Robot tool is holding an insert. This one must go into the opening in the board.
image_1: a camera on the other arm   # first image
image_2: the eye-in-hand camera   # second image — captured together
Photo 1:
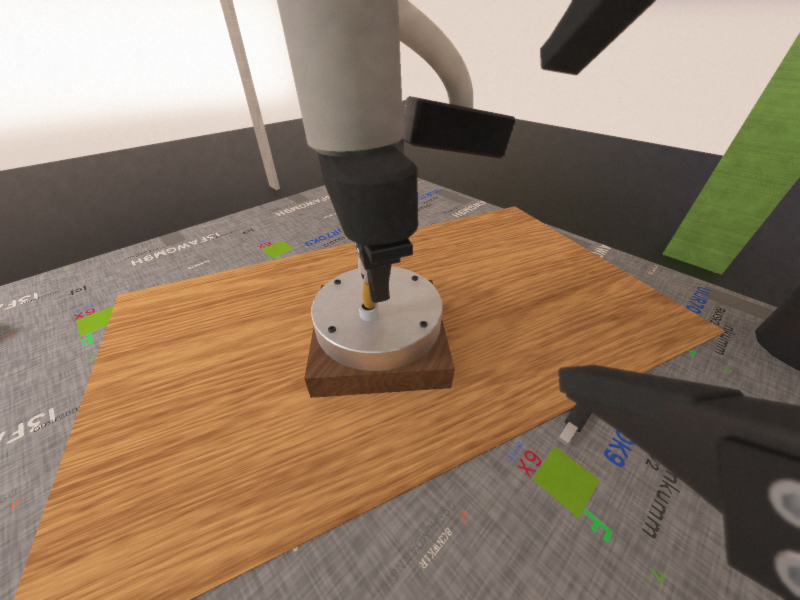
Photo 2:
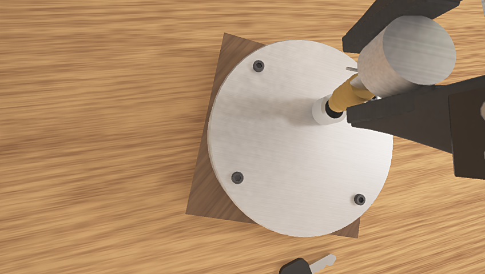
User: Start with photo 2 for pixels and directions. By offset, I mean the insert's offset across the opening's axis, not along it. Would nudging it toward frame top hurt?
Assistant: Yes
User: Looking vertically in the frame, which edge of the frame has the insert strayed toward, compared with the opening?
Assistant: The top edge
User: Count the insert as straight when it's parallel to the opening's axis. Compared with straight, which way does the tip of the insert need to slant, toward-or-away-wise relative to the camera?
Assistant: Toward the camera
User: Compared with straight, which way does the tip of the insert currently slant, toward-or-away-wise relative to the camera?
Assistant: Away from the camera
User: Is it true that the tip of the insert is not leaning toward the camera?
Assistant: Yes
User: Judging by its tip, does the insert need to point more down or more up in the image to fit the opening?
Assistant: up
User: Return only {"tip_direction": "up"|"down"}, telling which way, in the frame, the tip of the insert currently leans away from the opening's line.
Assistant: {"tip_direction": "down"}
